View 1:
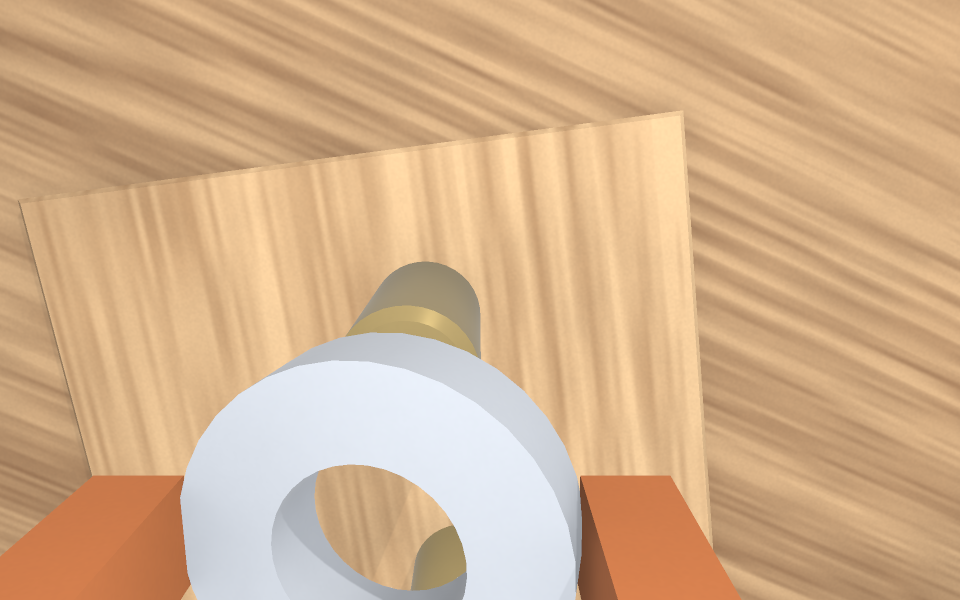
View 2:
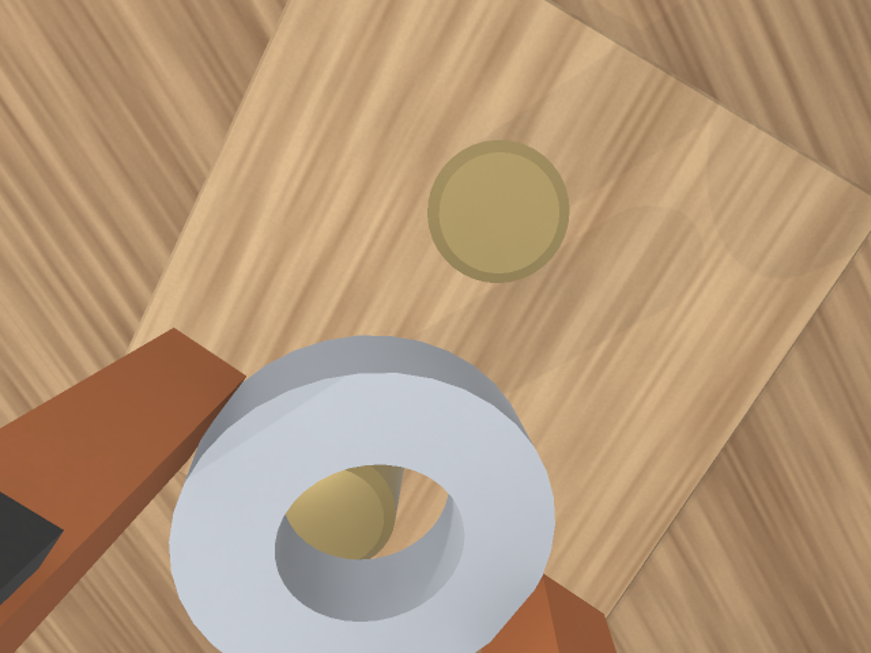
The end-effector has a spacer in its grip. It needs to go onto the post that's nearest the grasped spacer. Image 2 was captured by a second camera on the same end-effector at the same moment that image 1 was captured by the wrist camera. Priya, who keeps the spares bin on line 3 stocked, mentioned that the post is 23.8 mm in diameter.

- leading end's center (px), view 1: (399, 509)
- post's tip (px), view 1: (406, 381)
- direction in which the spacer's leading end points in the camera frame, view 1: [0.21, -0.21, 0.95]
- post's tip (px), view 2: (329, 517)
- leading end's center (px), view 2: (367, 491)
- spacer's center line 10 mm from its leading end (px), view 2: (370, 531)
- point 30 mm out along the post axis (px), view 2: (288, 631)
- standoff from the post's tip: 13 mm
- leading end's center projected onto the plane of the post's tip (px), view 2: (377, 455)
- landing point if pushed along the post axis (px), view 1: (407, 469)

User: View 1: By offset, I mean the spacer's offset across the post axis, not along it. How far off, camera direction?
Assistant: 15 mm too far from the camera.

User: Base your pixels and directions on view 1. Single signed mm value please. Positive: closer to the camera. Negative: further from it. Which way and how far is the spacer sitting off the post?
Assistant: -15

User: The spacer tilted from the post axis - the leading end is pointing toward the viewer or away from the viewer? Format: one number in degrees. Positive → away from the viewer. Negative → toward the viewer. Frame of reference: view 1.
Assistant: -3

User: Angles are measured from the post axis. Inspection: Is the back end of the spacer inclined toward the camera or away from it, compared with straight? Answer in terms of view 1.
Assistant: The back end is inclined 3° away from the camera.

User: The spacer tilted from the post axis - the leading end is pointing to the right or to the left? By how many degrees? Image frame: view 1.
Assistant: right, 12°
